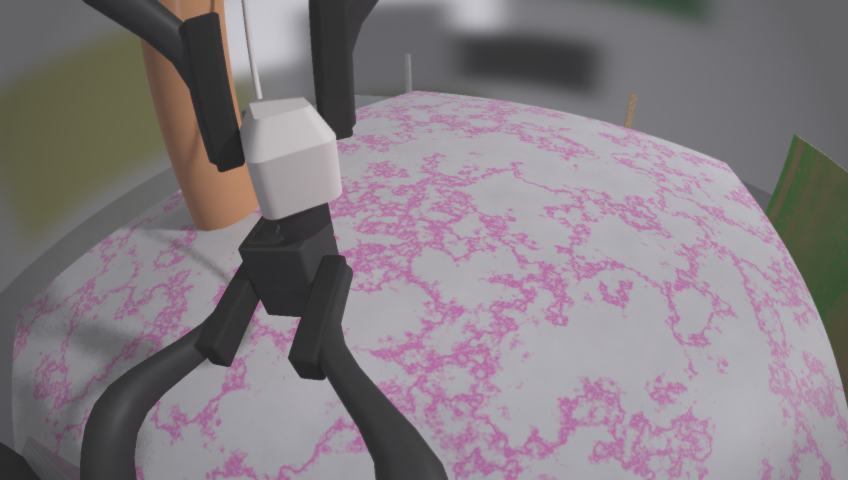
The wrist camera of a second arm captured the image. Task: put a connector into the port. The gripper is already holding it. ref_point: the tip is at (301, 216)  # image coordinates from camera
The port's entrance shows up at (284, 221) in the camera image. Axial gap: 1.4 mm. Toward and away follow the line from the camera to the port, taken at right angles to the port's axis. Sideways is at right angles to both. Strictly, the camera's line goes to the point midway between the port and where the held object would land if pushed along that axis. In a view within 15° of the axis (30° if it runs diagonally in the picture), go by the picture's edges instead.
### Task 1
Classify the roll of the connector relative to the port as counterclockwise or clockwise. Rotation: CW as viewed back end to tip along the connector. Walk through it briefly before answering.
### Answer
Across its tip, its midline runs from (278, 224) to (323, 209)
Matched to the port, that would run from (279, 216) to (323, 217)
So it's rolled about 33° counterclockwise
Answer: Counterclockwise
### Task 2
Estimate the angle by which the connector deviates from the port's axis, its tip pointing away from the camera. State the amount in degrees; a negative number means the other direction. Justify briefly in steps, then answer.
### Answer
Tip at (301, 216)
20 mm back along its center line: (284, 141)
If it were straight, that would be at (283, 137)
The difference has a component of 3.2 px closer to the camera
At about 1.12 px/mm, that's 3.2 / 1.12 = 2.9 mm
Its back end leans asin(2.9 / 20) = 8° that way, so its tip points farther from the camera
Answer: 8
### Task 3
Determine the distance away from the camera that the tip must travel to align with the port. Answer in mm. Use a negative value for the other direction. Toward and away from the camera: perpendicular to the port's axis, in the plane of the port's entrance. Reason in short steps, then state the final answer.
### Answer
Tip at (301, 216), port at (284, 221)
Gap along the axis ≈ 1.4 mm
Pushed straight in, it lands at (302, 221)
Its miss has a component of 5.1 px closer to the camera
Scale that way ≈ 1.93 px/mm
Offset = 5.1 / 1.93 = 2.6 mm
Answer: 2.6
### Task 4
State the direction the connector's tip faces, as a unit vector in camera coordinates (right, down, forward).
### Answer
[-0.04, 0.73, 0.68]
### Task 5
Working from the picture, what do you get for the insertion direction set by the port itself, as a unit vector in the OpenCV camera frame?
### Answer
[0.02, 0.81, 0.58]
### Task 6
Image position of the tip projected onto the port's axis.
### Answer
(283, 217)
